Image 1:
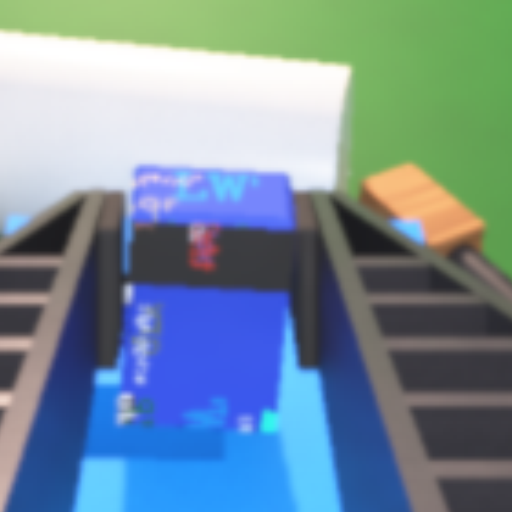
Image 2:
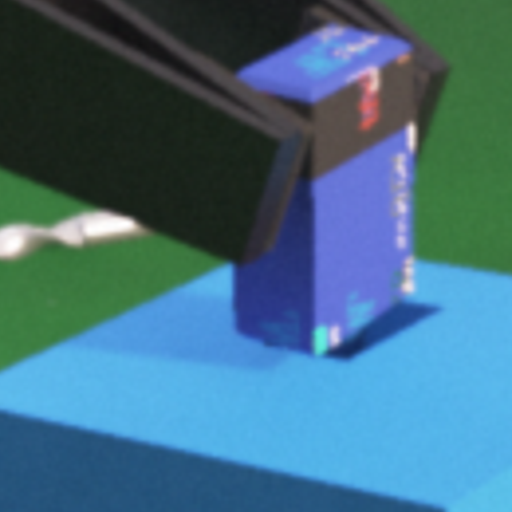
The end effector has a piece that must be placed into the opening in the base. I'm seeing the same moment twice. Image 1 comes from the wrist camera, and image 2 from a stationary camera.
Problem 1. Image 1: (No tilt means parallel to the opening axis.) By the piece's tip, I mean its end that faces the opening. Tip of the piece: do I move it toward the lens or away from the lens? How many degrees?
Away from the lens, 5°
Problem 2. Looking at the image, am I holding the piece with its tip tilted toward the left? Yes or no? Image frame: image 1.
Yes
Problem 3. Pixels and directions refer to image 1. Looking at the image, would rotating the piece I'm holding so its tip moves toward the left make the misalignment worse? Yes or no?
Yes
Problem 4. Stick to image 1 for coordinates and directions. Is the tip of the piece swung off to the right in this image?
No.
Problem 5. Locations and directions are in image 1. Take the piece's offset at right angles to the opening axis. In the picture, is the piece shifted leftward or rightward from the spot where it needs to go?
It's shifted rightward.
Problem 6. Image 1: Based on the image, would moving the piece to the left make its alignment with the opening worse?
No
